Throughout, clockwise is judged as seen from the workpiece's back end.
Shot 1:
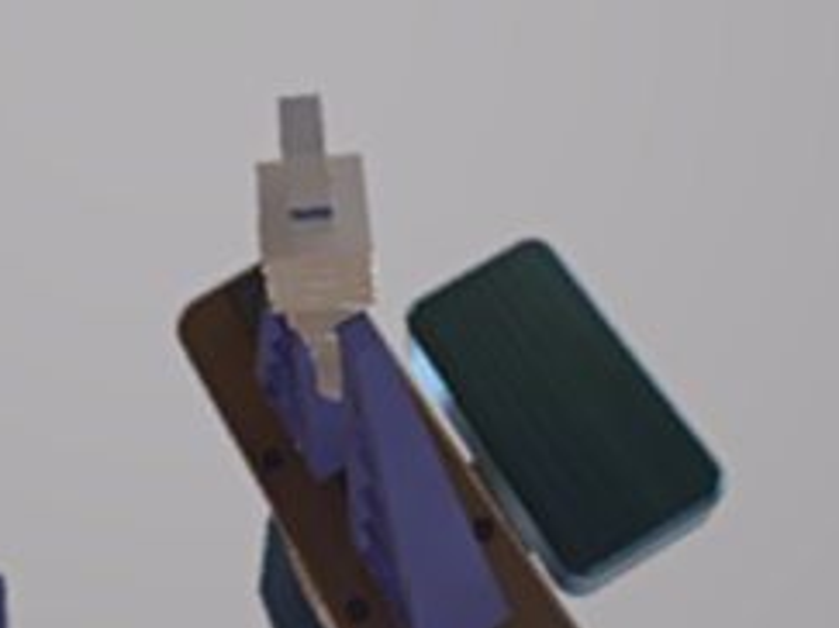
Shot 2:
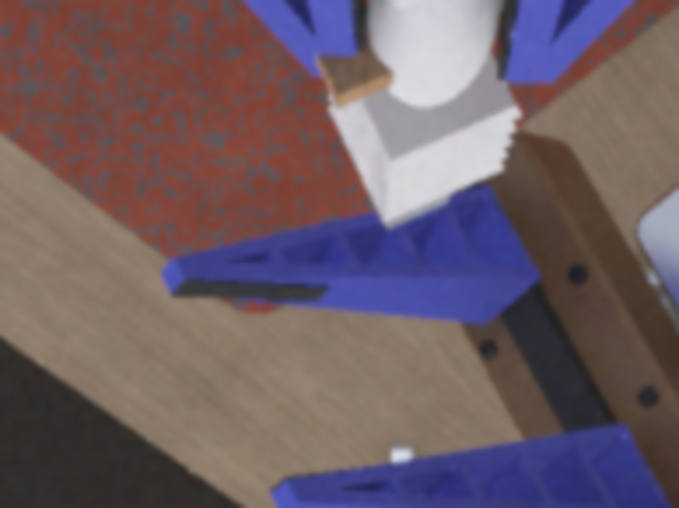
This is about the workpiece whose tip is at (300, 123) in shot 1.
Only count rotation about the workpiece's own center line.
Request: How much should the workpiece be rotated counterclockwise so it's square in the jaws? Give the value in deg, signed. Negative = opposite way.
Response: -27

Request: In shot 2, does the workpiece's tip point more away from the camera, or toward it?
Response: Away
